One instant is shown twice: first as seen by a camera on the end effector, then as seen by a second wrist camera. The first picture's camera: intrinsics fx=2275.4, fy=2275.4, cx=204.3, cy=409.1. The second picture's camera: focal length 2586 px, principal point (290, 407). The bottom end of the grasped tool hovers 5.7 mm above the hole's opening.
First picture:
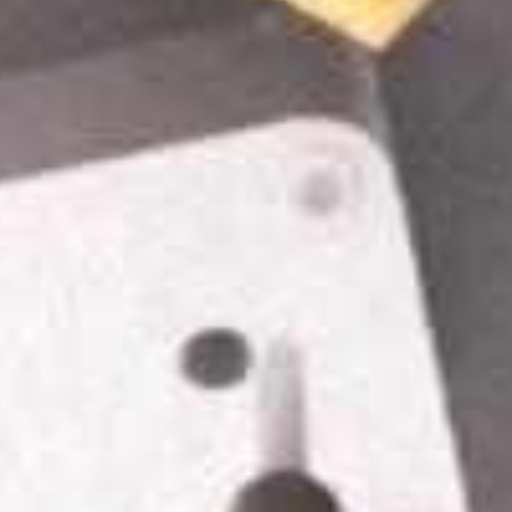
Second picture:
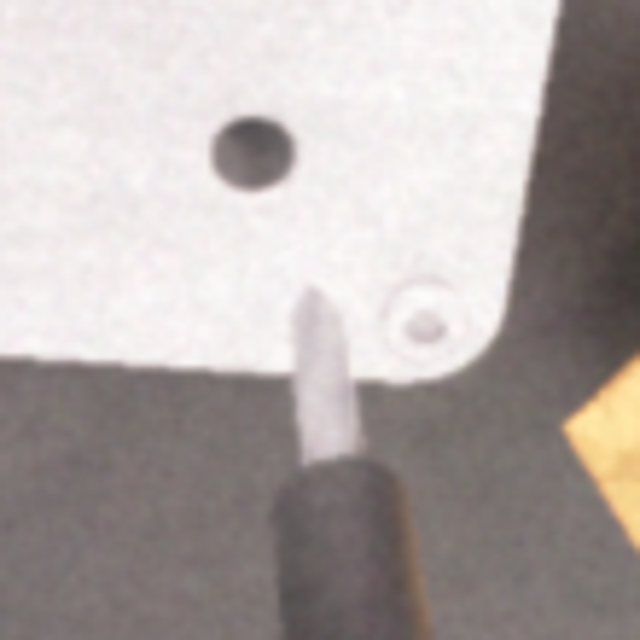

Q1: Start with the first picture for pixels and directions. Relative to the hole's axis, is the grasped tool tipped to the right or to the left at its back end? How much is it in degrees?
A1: left, 1°

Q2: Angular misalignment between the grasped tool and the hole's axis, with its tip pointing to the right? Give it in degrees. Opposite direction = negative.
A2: +1

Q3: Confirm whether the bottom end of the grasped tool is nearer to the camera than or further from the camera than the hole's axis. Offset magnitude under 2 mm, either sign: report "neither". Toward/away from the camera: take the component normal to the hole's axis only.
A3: nearer

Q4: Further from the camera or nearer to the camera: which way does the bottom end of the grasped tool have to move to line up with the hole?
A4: further
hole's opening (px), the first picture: (218, 362)
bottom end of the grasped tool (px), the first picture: (280, 332)
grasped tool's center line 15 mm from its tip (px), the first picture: (282, 427)
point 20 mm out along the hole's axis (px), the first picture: (219, 490)
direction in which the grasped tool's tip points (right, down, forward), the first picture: [0.02, -0.48, 0.88]
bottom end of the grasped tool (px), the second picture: (310, 281)
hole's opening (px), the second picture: (252, 158)
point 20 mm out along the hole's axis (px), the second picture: (264, 308)
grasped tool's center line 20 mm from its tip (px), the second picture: (331, 441)
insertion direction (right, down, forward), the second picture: [-0.05, -0.54, 0.84]
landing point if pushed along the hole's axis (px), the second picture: (305, 239)
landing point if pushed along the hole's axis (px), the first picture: (278, 299)

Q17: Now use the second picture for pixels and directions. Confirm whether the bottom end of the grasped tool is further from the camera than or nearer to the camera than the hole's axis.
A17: further

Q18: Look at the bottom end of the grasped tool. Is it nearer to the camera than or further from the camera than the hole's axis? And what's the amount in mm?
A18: further, 7 mm
